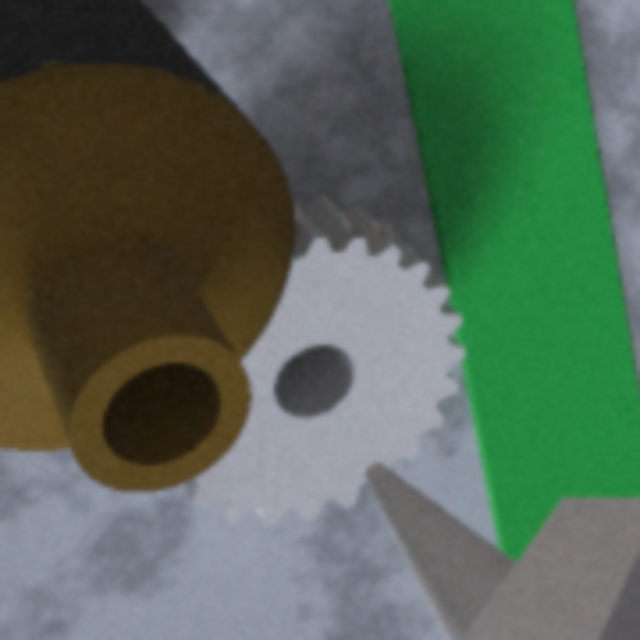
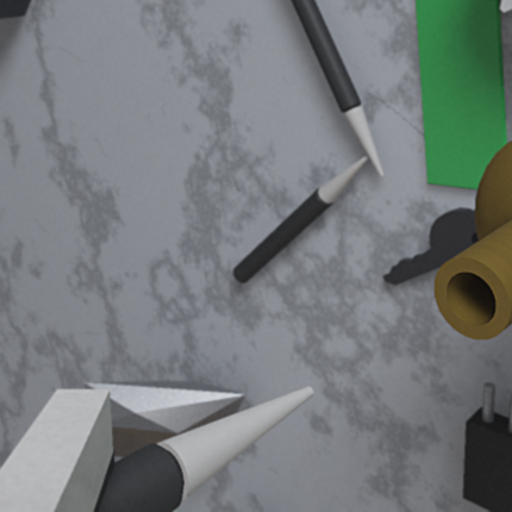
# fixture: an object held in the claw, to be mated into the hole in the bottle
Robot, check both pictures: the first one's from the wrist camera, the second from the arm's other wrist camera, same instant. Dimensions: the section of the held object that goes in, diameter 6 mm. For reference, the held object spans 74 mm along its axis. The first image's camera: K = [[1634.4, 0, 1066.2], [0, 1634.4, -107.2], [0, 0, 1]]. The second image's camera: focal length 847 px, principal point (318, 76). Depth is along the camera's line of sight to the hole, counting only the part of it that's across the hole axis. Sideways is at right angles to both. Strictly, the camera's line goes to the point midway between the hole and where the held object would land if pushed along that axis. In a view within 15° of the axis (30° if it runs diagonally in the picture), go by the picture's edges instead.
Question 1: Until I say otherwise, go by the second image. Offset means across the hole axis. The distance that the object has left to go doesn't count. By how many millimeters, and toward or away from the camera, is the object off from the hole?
8.6 mm away from the camera.
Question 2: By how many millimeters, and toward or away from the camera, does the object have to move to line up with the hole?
8.6 mm toward the camera.
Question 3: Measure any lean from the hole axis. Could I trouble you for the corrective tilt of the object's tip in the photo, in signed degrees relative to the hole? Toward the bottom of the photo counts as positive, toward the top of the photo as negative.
-4°
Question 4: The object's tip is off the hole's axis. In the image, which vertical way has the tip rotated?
Down
